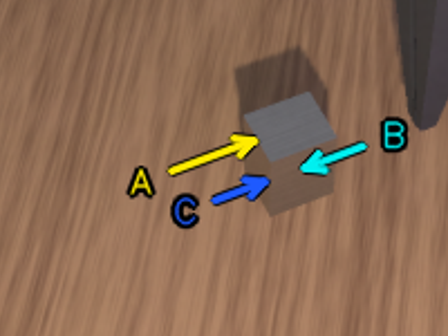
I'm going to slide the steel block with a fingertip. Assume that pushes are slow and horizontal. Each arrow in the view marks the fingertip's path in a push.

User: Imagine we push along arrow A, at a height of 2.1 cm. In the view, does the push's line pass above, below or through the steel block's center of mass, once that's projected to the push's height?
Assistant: Above it

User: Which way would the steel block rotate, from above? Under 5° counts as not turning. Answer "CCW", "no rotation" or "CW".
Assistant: CW
